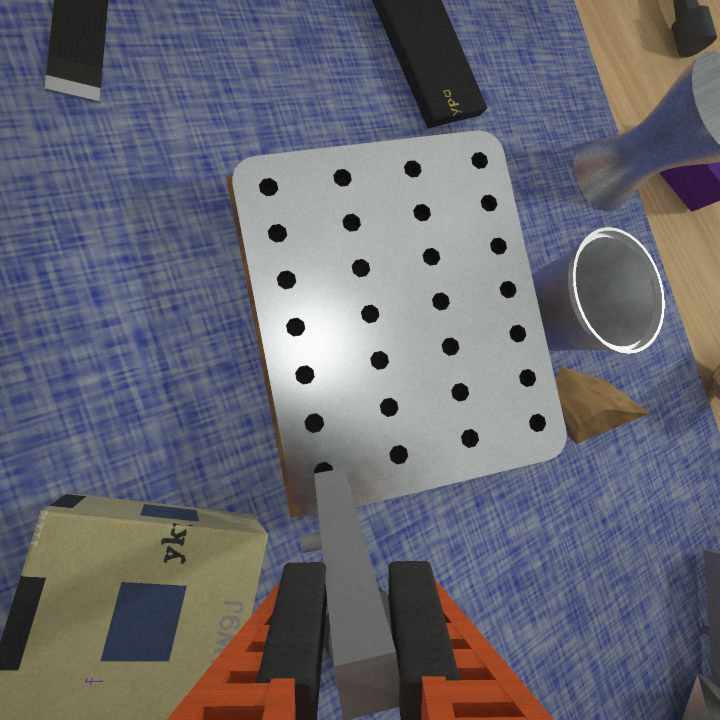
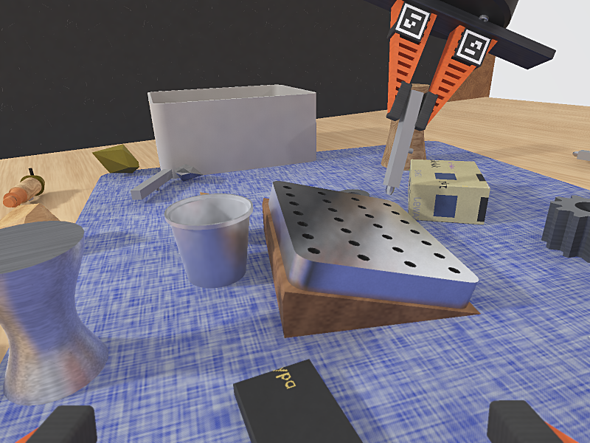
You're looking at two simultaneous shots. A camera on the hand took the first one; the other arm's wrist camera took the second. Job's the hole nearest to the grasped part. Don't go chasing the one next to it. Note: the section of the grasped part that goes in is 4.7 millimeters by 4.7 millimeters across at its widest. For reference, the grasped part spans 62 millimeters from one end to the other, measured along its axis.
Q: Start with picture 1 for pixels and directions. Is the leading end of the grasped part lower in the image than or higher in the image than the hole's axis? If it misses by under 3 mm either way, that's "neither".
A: neither
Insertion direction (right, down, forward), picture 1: [-0.14, 0.08, 0.99]
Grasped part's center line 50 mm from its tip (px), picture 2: (409, 112)
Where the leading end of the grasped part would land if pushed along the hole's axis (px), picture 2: (385, 204)
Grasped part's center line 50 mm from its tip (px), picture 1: (355, 614)
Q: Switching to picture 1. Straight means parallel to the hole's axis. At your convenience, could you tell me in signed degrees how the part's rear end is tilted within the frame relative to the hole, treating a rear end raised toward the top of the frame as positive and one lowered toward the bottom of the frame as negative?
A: -13°
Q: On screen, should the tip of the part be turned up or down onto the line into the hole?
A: down
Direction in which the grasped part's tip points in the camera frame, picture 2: [-0.22, 0.97, 0.14]
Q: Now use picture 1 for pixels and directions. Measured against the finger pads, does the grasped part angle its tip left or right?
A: Left
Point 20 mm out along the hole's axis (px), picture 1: (329, 486)
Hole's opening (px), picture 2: (387, 204)
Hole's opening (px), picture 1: (323, 472)
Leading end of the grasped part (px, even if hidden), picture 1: (330, 477)
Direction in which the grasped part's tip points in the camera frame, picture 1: [-0.14, -0.14, 0.98]
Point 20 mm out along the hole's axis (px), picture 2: (397, 174)
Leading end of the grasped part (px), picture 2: (388, 194)
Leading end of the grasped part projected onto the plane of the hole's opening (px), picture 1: (328, 472)
